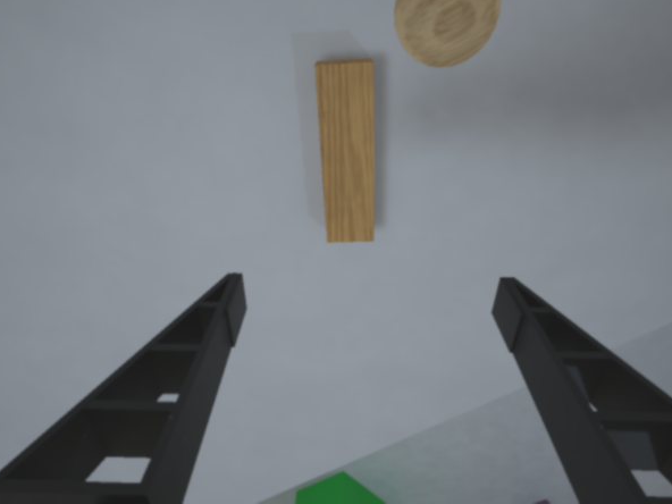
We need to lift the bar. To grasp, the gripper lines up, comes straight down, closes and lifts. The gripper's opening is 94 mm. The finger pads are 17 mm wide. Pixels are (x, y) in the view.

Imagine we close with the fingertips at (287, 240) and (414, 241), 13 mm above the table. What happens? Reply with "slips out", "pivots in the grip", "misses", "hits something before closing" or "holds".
holds
